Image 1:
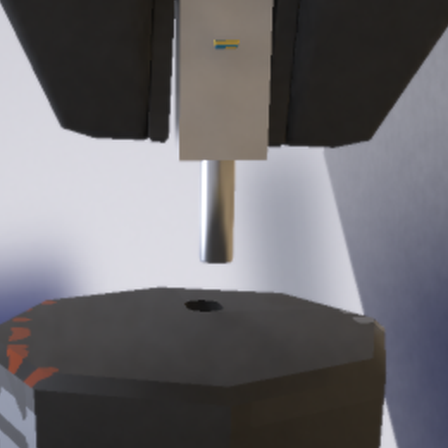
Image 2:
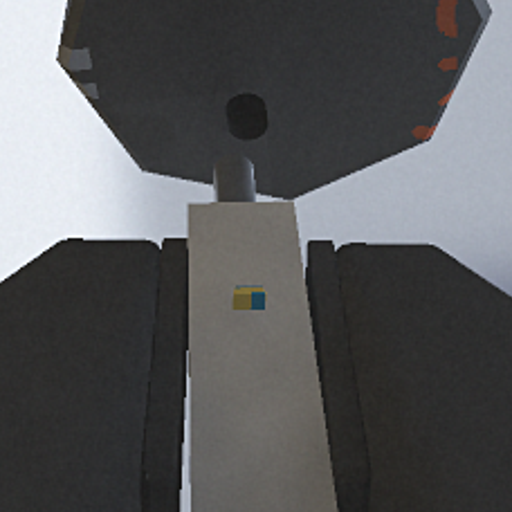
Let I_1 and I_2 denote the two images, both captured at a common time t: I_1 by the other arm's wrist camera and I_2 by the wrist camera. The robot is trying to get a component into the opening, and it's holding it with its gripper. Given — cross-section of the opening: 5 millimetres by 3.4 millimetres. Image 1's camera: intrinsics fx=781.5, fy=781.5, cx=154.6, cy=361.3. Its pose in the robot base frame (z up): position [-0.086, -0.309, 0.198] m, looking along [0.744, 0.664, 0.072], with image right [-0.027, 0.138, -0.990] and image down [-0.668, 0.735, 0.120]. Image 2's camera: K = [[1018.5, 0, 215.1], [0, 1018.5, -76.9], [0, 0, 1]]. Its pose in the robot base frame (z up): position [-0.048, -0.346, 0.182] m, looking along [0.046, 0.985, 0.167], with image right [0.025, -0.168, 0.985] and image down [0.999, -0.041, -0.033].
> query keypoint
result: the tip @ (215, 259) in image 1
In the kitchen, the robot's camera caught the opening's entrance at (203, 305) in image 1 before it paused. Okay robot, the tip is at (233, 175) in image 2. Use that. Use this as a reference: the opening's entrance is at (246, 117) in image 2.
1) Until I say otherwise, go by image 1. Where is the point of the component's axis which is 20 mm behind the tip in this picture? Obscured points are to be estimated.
(219, 36)
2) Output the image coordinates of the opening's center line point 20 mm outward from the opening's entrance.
(206, 80)
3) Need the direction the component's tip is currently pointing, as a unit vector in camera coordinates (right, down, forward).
[0.00, 0.96, 0.29]
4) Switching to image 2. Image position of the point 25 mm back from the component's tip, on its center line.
(253, 460)
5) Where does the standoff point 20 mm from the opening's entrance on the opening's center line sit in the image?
(264, 308)
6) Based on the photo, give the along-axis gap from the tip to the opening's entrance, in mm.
3.9 mm
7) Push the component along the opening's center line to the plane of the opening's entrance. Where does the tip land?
(231, 143)
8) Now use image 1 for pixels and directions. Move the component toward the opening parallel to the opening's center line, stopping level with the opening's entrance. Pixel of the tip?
(214, 299)
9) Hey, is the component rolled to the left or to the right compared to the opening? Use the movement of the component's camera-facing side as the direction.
left
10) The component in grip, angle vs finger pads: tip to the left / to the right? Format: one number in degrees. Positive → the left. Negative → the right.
-2.5
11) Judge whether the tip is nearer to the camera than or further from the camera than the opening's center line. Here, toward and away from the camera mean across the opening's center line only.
further
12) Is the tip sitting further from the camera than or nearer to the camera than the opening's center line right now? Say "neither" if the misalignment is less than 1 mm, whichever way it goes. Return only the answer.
further
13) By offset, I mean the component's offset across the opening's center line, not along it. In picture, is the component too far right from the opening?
Yes
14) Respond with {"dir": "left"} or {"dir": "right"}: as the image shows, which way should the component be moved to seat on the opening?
{"dir": "left"}
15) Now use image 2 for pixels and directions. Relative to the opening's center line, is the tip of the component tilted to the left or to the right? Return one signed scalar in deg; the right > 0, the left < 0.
0.0
